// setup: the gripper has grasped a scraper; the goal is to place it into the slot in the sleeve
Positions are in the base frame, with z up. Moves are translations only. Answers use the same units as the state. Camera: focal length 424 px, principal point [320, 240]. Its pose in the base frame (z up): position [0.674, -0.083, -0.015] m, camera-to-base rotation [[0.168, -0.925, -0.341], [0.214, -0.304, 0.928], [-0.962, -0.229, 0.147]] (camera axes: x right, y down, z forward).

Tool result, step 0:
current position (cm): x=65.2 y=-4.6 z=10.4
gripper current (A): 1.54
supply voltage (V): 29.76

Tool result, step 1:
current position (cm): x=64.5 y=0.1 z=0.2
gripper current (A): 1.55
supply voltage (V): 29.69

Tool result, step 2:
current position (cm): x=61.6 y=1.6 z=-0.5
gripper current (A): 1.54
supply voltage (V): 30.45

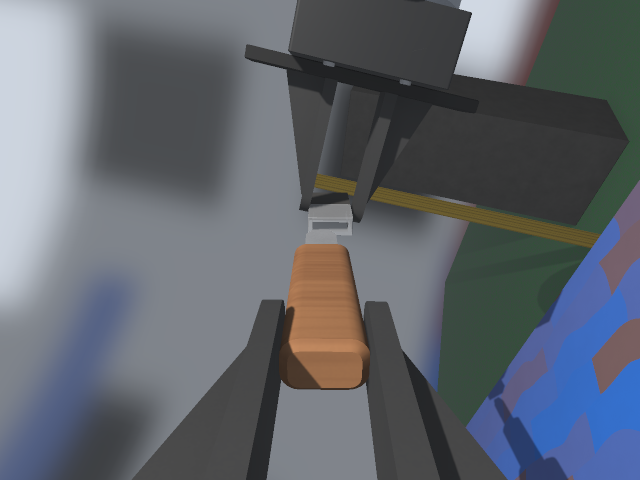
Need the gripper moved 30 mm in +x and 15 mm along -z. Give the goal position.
x=64.6 y=1.6 z=-2.0
